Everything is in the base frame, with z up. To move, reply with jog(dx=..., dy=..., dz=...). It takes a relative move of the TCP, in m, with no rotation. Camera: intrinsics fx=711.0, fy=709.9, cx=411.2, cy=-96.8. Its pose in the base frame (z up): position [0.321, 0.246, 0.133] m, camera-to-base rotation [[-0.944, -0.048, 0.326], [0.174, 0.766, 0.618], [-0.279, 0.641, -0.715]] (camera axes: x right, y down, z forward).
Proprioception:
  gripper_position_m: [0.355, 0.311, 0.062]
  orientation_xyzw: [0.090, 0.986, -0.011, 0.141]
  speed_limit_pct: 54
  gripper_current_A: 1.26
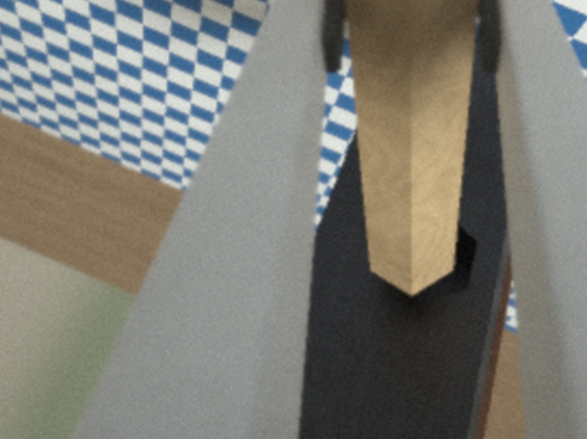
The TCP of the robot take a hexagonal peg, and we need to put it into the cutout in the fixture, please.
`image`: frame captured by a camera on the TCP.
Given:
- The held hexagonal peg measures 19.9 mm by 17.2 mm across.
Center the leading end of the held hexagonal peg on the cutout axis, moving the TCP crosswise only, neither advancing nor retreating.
jog(dx=-0.004, dy=0.000, dz=-0.003)
